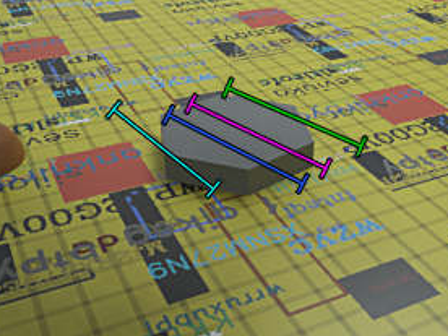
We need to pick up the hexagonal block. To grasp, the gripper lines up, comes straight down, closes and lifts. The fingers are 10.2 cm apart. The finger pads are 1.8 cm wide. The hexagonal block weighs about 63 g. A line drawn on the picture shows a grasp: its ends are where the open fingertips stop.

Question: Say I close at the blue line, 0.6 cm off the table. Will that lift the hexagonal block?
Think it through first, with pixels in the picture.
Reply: Open fingertips: (168, 114) and (302, 183)
Way in: clear.
The fingers overlap it by 0.9 cm from their tips.
Width at the pads: 7.5 cm
Once gripped, the pads press on it head-on.
Weight: about 63 g
Center of mass: (234, 140), 0.4 cm horizontally from the middle of where it's gripped
The pads can hold that.
Answer: Yes.
